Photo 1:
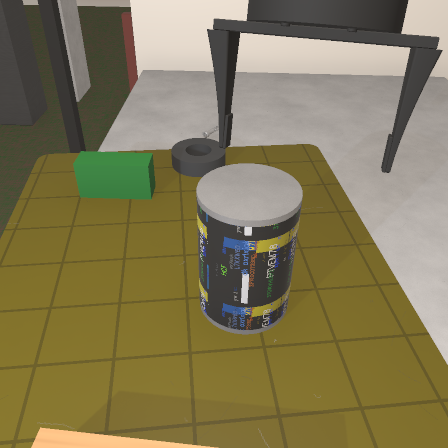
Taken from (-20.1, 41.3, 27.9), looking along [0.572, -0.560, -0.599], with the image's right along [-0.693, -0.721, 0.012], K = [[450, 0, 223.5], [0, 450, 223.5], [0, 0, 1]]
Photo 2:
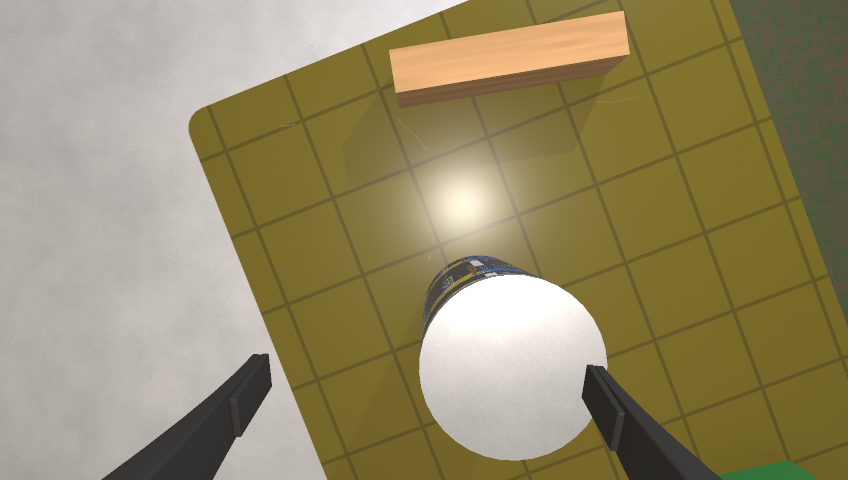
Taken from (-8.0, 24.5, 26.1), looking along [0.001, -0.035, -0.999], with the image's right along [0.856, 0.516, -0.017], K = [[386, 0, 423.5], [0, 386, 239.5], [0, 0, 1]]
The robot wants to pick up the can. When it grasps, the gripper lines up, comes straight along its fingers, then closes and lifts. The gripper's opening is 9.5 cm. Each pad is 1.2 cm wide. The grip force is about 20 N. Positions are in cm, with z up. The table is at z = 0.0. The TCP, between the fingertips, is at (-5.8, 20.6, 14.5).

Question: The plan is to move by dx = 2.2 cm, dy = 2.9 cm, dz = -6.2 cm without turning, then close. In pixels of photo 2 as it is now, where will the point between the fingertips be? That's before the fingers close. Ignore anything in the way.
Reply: (500, 295)

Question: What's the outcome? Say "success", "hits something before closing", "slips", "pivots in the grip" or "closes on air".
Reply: success

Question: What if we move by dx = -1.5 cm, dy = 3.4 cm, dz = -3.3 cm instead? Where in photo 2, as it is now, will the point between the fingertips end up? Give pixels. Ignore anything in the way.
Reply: (438, 248)

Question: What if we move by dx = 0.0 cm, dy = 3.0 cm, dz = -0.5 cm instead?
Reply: (476, 287)

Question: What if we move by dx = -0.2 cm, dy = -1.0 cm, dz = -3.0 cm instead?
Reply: (408, 364)

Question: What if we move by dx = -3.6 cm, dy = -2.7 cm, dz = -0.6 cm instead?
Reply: (285, 382)

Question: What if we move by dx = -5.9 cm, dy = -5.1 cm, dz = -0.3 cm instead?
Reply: (183, 412)

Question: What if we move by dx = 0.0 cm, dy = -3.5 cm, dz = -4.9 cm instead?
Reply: (385, 401)

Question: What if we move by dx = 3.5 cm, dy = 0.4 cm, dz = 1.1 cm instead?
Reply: (543, 445)

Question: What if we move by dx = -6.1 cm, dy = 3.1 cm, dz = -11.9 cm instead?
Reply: (368, 205)
